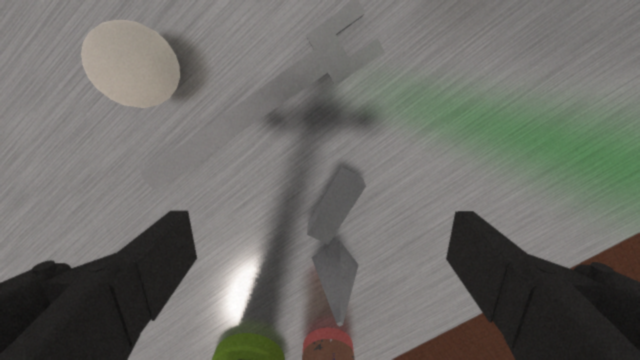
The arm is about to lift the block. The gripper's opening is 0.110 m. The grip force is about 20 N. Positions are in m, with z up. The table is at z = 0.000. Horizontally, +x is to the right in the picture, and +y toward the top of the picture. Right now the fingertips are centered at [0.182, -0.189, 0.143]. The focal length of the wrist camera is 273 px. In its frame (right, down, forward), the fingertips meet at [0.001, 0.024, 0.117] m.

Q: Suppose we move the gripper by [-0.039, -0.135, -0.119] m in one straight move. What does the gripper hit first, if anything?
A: The steel pyramid

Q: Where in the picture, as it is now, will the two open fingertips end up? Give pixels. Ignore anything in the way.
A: [228, 285] and [336, 286]

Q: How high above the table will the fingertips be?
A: 0.024 m

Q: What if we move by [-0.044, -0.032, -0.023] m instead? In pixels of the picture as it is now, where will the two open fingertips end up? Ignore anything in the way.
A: [141, 262] and [341, 262]

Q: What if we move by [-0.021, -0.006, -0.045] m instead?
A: [193, 202] and [378, 202]

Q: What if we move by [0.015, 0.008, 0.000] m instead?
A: [226, 219] and [490, 219]

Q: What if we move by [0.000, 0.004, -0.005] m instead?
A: [197, 221] and [446, 222]
